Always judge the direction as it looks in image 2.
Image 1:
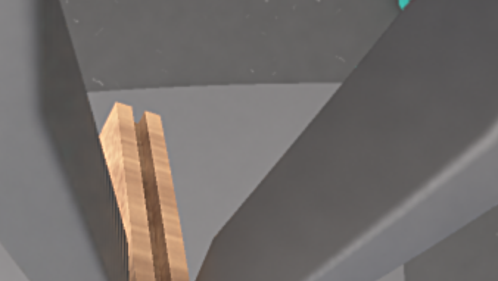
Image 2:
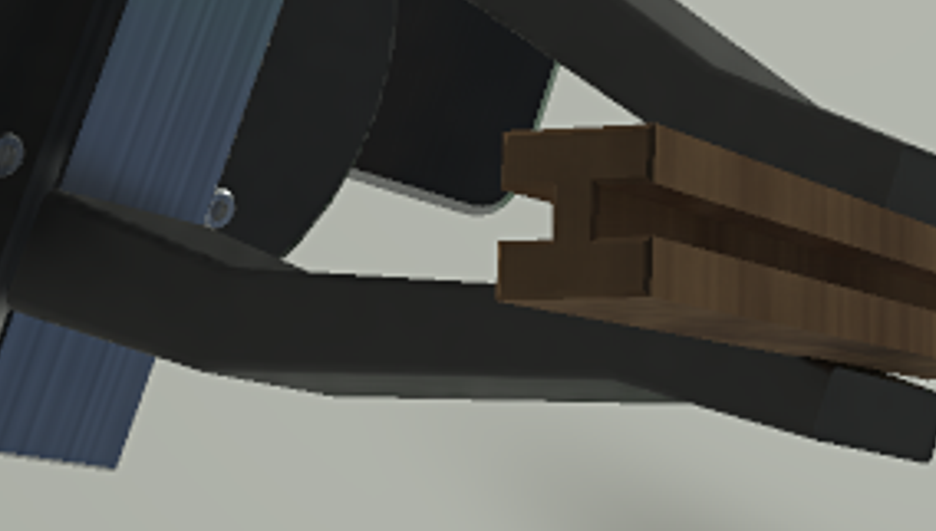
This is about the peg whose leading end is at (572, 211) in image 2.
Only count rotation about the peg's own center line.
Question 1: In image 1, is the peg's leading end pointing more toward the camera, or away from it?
away

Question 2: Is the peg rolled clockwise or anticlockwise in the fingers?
anticlockwise

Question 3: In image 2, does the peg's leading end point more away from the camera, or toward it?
toward
